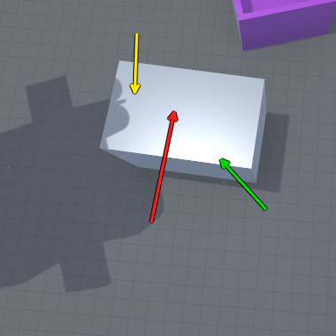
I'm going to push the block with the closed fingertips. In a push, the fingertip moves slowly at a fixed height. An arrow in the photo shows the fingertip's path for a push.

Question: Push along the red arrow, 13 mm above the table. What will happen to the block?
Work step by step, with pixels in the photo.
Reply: The push goes from [151, 221] to [174, 112].
In the photo, it goes mostly up.
The center of mass is at [194, 127]. Projected to the push's height, it's at [199, 135].
The push's line passes left of the center of mass.
Pushing up, left of the center of mass, turns it clockwise.
Answer: It slides, and turns clockwise by about 50° (seen from above).
